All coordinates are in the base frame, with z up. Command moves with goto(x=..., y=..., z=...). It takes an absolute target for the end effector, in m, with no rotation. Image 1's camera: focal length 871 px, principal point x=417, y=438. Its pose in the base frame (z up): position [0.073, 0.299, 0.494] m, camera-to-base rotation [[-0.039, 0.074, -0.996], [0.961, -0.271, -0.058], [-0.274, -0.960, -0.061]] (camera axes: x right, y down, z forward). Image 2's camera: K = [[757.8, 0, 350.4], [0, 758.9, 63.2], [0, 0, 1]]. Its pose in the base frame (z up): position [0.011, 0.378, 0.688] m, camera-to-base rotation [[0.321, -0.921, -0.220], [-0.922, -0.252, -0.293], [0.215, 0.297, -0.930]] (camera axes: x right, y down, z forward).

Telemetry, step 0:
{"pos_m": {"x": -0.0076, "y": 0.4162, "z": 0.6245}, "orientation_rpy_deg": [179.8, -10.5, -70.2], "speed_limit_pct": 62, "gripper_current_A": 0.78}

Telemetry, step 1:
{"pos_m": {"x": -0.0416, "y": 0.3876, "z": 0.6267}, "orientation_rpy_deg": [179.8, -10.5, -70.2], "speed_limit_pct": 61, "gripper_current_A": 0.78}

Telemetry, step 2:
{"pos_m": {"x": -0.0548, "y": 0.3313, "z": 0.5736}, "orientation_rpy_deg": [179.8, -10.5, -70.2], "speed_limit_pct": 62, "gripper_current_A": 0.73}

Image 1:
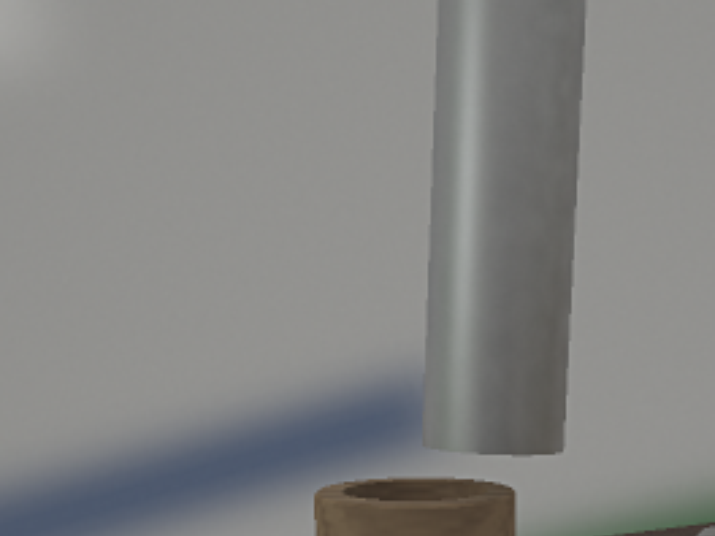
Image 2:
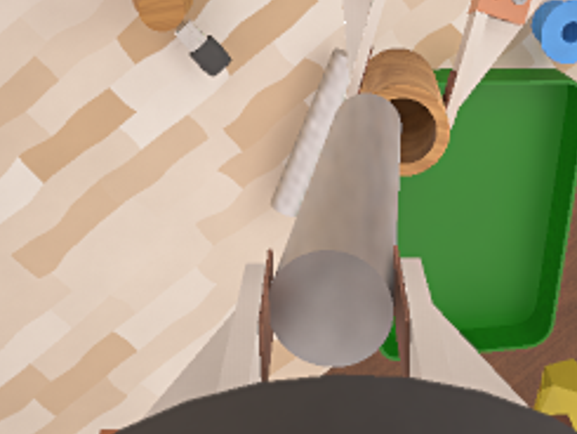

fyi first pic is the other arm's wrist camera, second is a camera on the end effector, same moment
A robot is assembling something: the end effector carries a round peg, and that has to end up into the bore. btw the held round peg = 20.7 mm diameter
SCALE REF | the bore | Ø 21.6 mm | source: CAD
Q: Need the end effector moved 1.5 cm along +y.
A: goto(x=-0.0548, y=0.3463, z=0.5736)
